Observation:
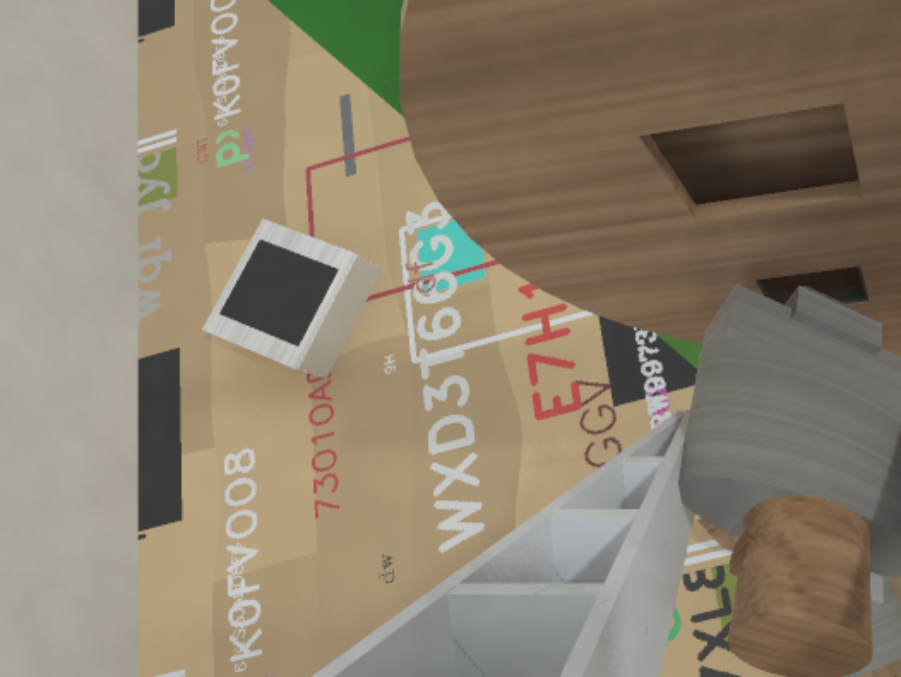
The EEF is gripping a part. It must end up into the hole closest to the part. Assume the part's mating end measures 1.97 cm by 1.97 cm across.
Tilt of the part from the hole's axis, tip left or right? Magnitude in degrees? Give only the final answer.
5° right
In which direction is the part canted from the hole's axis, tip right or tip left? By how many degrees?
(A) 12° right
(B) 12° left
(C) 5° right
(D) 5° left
C
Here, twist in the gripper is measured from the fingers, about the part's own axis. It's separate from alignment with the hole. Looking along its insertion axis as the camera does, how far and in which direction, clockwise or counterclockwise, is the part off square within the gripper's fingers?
It's 29° clockwise off square in the fingers.
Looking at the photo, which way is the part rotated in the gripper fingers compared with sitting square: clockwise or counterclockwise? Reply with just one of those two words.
clockwise
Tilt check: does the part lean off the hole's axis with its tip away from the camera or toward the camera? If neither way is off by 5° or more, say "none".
Away
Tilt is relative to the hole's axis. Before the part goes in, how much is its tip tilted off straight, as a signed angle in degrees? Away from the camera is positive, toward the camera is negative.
+29°
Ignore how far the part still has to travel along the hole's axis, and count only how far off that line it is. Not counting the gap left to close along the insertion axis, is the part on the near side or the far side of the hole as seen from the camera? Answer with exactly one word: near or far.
far
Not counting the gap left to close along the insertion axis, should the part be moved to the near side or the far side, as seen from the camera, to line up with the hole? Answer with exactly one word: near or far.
near
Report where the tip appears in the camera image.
[818, 314]
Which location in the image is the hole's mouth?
[814, 290]
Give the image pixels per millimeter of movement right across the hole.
4.7
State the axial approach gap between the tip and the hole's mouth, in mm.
4.6
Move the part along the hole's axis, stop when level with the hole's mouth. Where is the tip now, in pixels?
[816, 294]
